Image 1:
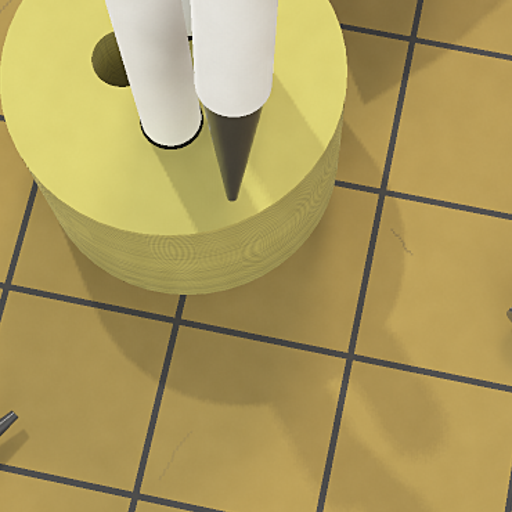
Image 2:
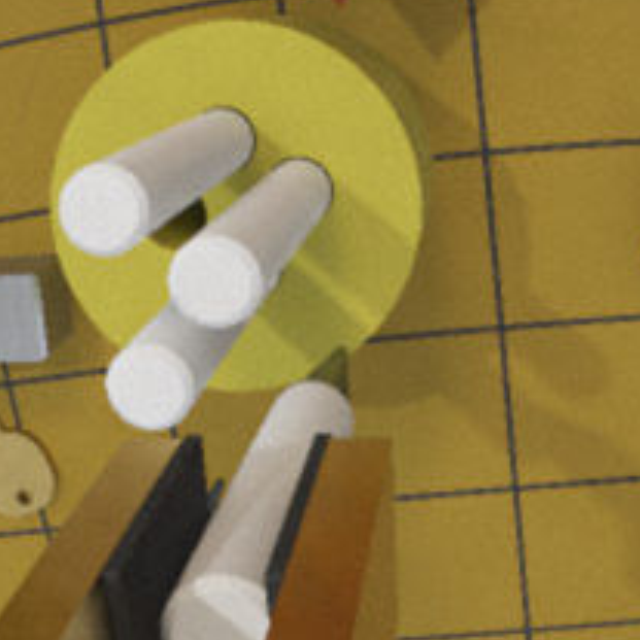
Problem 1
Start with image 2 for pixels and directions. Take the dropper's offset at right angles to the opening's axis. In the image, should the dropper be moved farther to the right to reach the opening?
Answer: No
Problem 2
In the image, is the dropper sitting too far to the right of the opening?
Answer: Yes
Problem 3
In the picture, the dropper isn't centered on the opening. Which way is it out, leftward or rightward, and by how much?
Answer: Rightward, 29.2 mm
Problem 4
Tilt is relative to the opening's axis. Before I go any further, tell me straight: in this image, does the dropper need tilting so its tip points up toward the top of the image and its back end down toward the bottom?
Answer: Yes
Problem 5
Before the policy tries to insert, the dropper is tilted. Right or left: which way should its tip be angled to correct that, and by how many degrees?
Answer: Right, 2 degrees
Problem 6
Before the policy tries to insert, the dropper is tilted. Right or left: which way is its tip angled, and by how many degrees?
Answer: Left, 2 degrees
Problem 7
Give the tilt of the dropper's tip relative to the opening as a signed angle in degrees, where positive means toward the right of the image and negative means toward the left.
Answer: -2°
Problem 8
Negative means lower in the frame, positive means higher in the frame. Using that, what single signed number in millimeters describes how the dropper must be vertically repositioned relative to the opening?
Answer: +23.0 mm
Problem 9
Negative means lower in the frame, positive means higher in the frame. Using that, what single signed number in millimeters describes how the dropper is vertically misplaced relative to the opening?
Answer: -23.0 mm
